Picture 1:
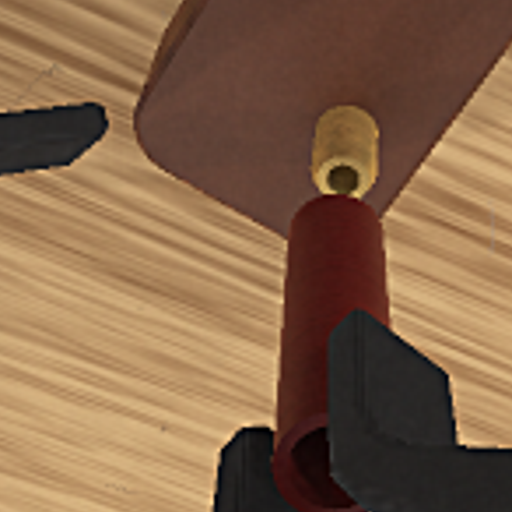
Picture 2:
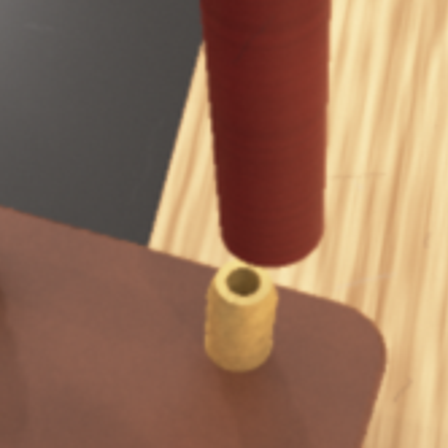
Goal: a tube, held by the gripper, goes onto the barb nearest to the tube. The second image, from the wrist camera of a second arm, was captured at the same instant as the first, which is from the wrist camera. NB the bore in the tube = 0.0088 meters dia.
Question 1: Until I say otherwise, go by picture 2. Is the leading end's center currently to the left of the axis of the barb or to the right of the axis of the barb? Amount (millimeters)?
3 mm right
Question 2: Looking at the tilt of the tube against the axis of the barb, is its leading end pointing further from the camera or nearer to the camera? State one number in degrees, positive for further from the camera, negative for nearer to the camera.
-0.3
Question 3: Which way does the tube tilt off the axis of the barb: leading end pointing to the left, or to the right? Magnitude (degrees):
5.5 degrees right
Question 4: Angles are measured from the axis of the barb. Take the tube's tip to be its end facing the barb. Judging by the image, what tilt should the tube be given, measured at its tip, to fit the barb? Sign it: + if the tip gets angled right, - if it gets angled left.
-5.5°
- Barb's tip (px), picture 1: (343, 180)
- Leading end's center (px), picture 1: (335, 236)
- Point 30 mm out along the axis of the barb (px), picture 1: (334, 311)
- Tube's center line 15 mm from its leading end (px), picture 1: (336, 294)
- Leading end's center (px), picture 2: (271, 228)
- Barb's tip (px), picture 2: (243, 281)
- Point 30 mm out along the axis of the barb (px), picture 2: (261, 92)
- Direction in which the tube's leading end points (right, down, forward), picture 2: [0.09, 0.46, 0.88]
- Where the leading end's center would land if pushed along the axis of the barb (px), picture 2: (265, 281)
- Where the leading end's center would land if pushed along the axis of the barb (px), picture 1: (338, 197)
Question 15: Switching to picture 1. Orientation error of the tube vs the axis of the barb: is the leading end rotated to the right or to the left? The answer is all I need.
Left
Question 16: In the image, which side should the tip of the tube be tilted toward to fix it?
Right
